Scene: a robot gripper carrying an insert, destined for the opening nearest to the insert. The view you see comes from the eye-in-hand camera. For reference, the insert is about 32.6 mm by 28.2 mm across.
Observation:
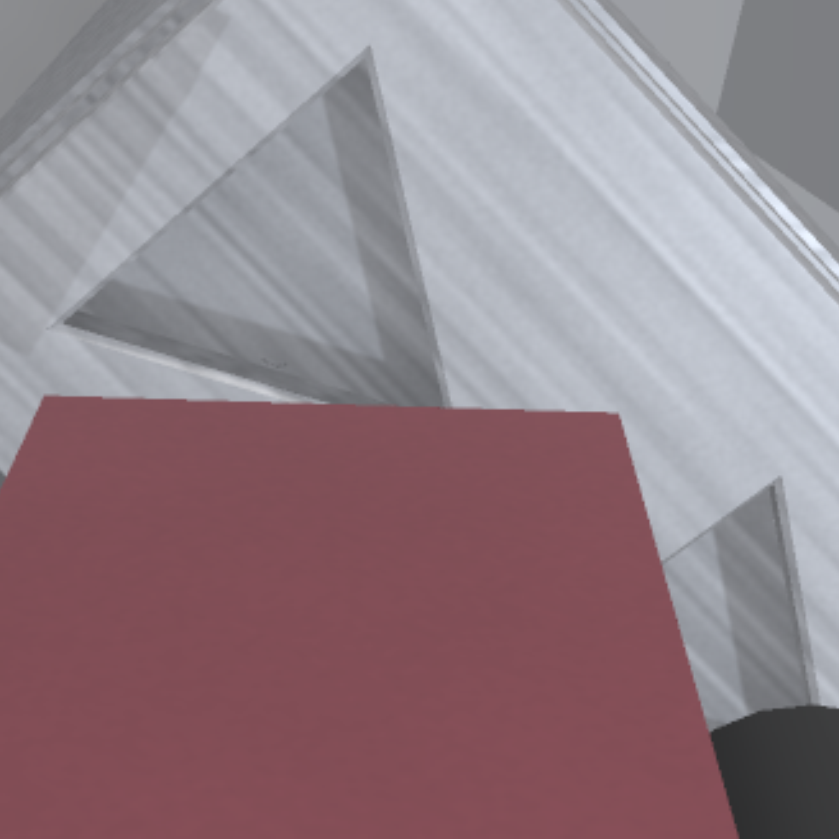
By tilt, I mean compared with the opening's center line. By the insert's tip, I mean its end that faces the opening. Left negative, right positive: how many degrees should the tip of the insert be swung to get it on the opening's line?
-2°
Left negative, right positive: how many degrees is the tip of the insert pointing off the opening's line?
2°
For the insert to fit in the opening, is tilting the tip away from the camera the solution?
No
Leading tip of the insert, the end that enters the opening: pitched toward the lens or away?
Away
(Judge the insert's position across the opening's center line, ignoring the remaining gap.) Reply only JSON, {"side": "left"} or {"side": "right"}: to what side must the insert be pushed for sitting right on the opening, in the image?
{"side": "left"}
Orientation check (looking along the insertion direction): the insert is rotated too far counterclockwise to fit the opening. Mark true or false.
False
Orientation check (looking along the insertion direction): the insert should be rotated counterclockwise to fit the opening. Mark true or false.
True
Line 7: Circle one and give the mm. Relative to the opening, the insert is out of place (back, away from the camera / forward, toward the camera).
Forward, toward the camera, 1 mm
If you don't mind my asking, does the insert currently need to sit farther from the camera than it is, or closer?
farther
